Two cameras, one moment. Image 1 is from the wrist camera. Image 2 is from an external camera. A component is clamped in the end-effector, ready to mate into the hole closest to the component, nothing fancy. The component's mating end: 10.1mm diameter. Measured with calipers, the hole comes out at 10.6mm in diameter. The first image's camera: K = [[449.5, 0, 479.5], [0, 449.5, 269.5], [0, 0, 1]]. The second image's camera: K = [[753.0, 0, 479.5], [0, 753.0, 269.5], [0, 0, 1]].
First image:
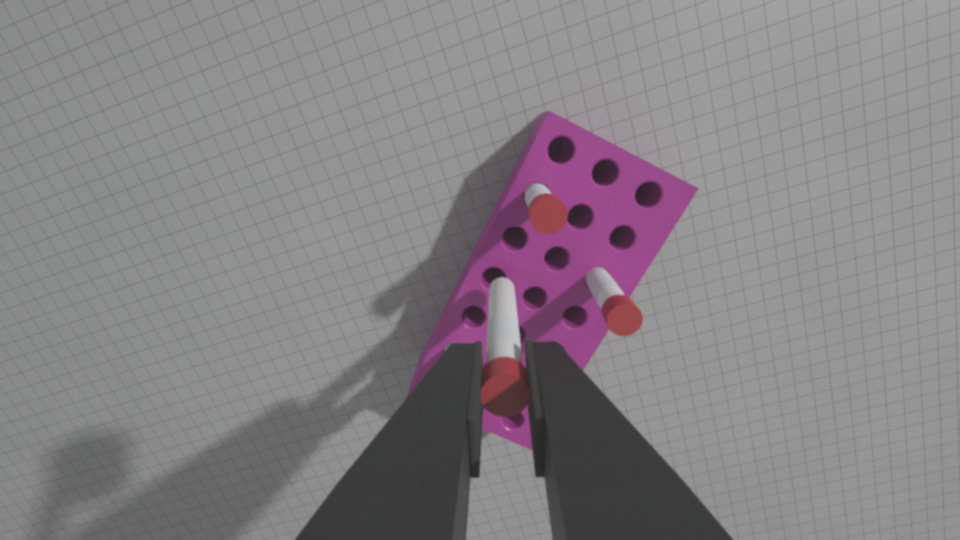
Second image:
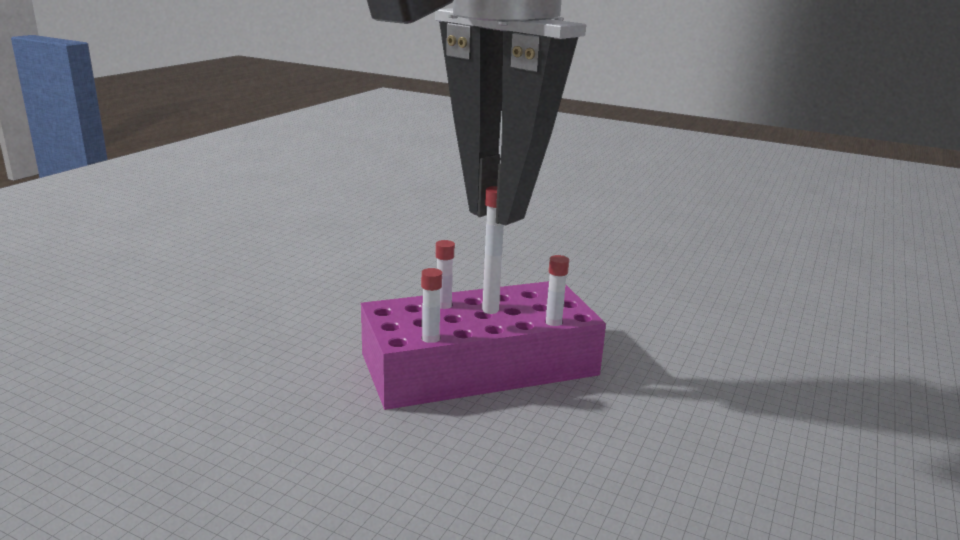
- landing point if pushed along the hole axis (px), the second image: (489, 327)
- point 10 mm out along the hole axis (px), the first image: (493, 287)
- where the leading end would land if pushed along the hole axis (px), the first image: (501, 279)
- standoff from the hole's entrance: 11.7 mm
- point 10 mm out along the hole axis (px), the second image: (494, 314)
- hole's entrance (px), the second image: (494, 329)
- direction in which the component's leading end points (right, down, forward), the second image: [-0.04, 0.91, 0.41]
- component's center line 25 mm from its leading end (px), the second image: (492, 273)
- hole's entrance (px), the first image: (493, 279)

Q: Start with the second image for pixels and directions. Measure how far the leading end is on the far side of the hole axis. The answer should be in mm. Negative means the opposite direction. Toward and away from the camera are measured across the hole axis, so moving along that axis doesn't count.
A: 2.3

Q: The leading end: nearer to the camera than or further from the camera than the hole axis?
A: further
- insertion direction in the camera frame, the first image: [0.03, -0.30, 0.95]
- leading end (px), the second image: (490, 310)

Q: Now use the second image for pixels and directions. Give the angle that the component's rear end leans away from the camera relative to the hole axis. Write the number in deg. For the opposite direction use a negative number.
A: -0.1
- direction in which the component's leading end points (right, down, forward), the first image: [0.04, -0.30, 0.95]
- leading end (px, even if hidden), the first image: (502, 288)

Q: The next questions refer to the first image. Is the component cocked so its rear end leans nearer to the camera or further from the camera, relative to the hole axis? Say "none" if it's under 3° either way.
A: none

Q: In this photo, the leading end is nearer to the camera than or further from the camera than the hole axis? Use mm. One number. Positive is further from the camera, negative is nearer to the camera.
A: -0.1
